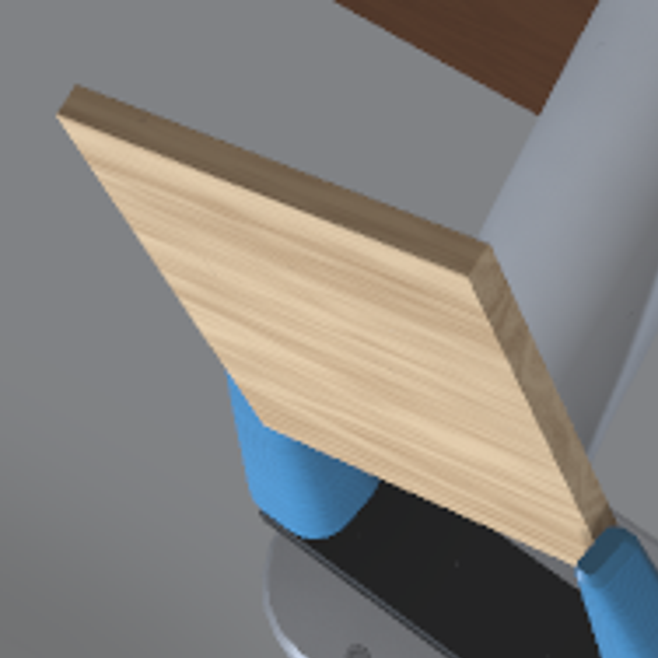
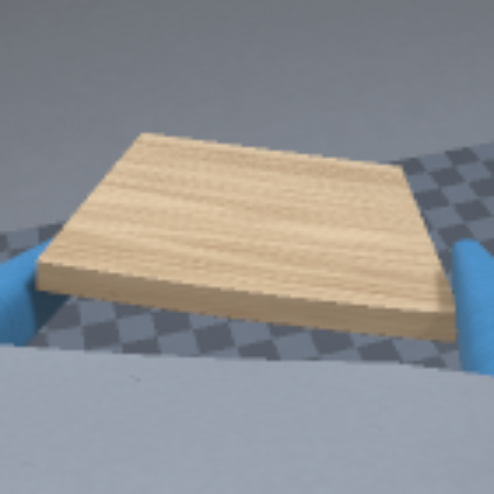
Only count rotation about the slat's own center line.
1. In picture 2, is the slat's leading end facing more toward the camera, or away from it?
away
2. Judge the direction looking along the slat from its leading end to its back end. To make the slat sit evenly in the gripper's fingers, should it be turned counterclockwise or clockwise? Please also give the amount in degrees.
clockwise, 9.0°
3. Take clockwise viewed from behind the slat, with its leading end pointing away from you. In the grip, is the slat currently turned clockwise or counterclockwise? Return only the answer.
clockwise
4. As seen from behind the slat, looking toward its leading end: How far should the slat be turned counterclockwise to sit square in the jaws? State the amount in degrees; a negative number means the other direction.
9.0
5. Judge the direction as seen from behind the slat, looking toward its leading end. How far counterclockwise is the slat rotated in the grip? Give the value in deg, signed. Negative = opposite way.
-9.0
